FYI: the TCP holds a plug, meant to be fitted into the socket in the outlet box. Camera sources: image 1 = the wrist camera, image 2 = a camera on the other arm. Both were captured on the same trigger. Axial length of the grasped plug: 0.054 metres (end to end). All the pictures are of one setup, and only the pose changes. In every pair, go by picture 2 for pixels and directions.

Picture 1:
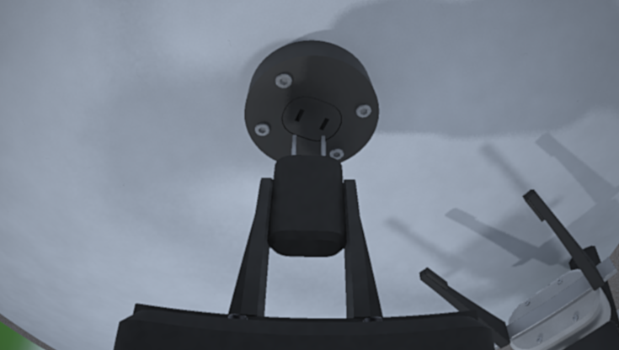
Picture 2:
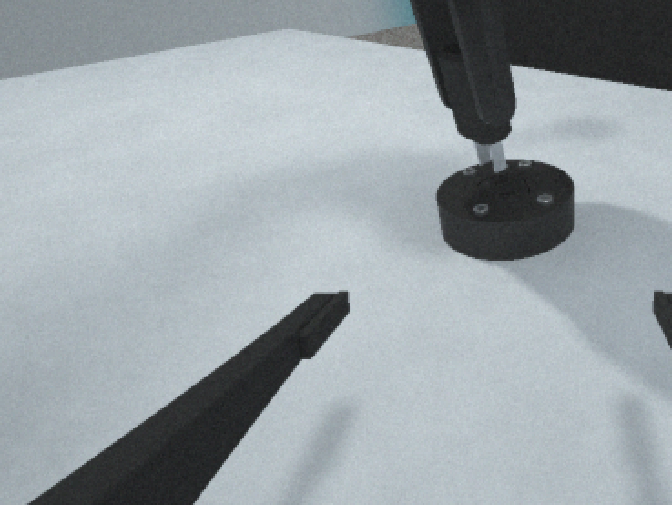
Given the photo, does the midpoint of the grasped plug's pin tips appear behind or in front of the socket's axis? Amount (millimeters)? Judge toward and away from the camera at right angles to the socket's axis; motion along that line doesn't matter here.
in front, 0.2 mm
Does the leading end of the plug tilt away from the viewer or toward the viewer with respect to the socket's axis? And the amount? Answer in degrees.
away, 2°
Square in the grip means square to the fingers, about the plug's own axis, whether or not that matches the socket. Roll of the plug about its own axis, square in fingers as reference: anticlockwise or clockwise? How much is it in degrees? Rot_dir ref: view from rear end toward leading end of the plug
0°
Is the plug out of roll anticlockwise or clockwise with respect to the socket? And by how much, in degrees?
anticlockwise, 23°

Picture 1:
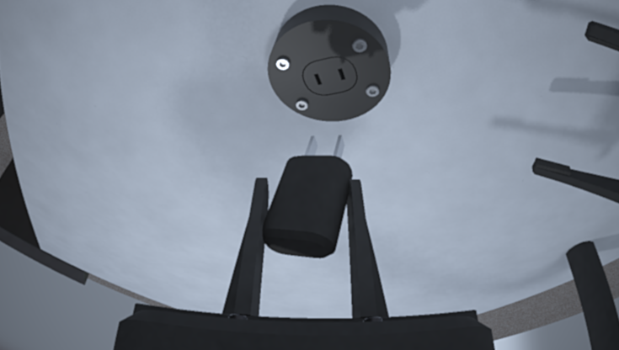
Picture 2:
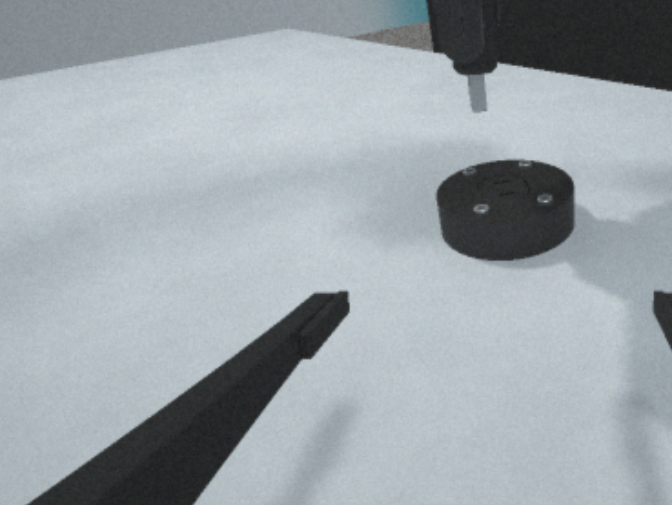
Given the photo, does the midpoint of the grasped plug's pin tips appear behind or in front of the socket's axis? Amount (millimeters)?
in front, 0.3 mm
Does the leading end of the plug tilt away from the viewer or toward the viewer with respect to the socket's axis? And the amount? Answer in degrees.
toward, 8°
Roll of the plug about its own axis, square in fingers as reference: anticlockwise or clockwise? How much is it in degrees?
anticlockwise, 17°
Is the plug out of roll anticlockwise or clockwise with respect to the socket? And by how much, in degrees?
clockwise, 3°

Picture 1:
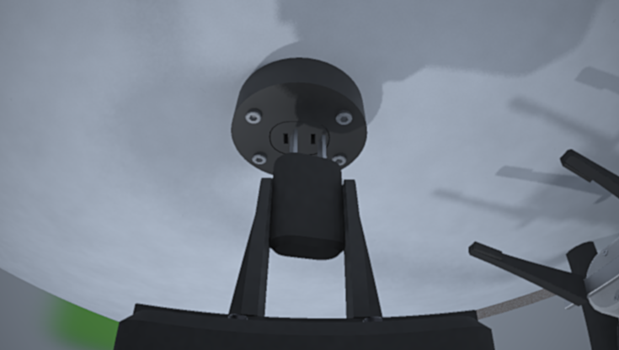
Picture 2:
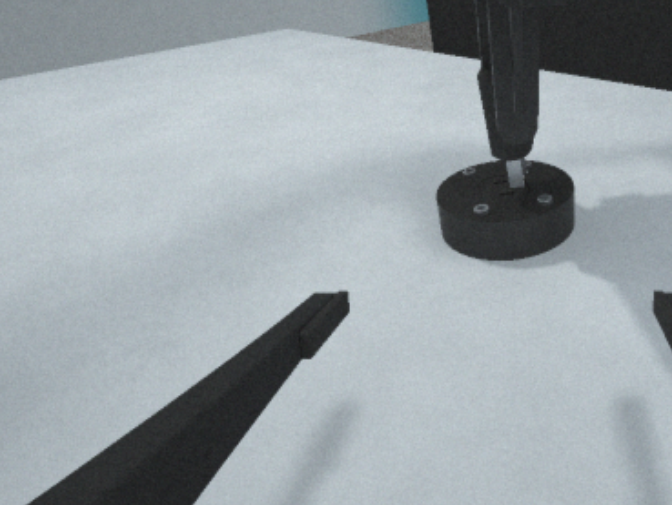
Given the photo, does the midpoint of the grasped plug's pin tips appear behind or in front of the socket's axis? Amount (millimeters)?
in front, 2.7 mm
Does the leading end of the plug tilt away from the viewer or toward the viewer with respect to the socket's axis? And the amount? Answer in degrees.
away, 1°
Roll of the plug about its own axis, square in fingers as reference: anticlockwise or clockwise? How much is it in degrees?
clockwise, 18°
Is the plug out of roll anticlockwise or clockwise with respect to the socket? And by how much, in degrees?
clockwise, 18°

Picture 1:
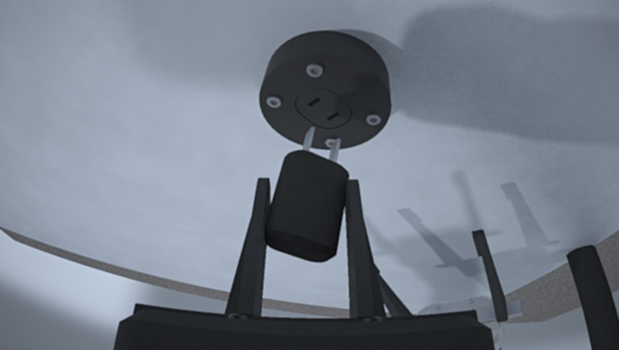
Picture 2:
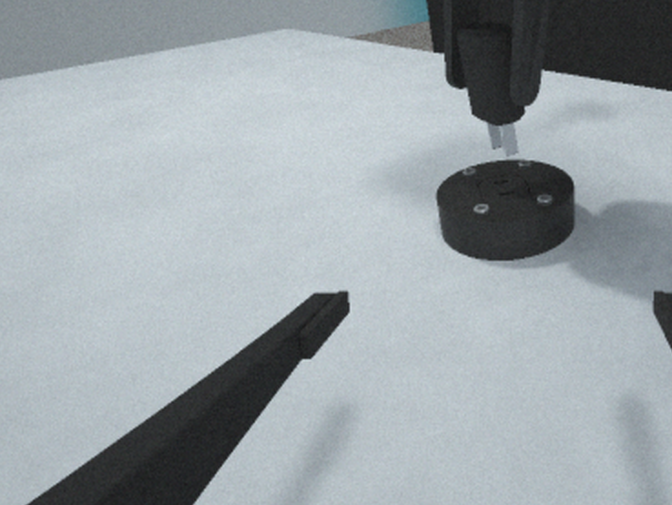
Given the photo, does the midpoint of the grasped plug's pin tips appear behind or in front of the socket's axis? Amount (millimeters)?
behind, 0.2 mm
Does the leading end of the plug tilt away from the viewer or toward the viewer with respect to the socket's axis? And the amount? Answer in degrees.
toward, 2°
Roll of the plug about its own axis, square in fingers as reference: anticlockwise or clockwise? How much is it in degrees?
clockwise, 23°
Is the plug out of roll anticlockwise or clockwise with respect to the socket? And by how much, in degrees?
anticlockwise, 19°
